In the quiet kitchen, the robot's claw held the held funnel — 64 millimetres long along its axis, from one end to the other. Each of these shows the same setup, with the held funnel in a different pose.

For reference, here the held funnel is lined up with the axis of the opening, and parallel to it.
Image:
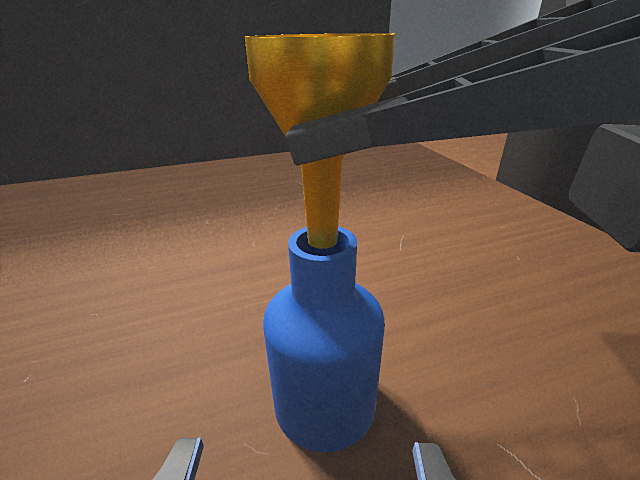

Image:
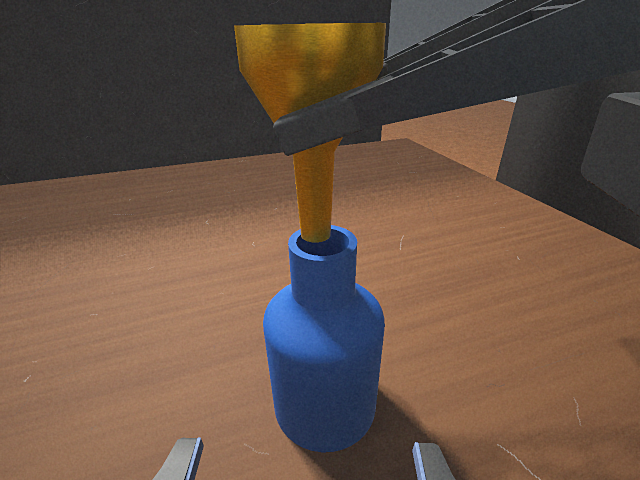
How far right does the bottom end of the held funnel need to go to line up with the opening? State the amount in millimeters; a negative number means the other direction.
2.4
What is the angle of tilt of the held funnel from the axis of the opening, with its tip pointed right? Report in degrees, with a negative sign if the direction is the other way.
0
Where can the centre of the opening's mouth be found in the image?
(322, 241)
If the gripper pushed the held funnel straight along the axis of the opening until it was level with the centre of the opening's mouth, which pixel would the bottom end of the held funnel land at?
(315, 240)
